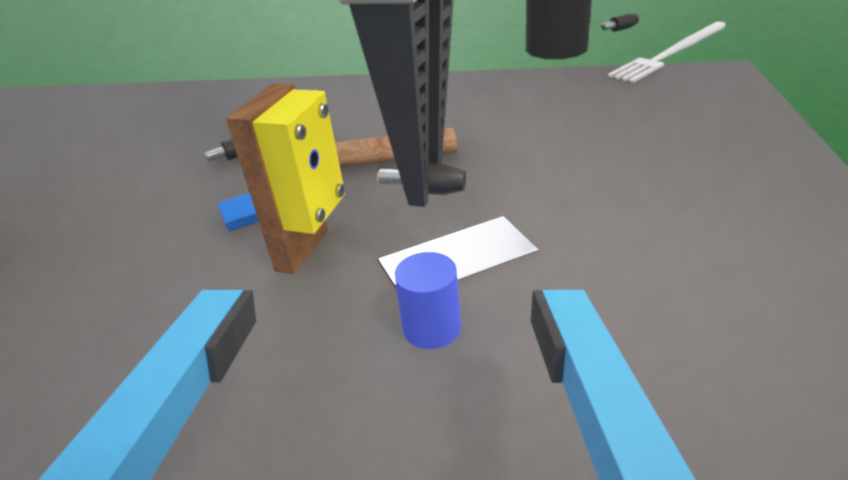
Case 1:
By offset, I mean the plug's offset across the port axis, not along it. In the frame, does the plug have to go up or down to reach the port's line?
It has to go up in the frame.
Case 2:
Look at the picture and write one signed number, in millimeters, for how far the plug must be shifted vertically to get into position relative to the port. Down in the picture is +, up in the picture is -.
-4.2 mm
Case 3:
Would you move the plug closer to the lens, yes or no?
Yes
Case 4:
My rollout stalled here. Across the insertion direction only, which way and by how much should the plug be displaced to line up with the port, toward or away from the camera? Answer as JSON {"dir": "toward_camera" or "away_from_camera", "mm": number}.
{"dir": "toward_camera", "mm": 4.2}
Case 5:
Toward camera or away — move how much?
4.2 mm toward the camera.
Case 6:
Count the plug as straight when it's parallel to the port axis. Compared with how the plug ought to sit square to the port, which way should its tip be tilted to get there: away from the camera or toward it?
Away from the camera
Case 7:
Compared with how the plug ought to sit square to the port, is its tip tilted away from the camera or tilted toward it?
Toward it
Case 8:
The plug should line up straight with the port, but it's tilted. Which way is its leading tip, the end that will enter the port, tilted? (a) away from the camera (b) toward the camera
b
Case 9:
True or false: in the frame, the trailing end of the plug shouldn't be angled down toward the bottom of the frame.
False
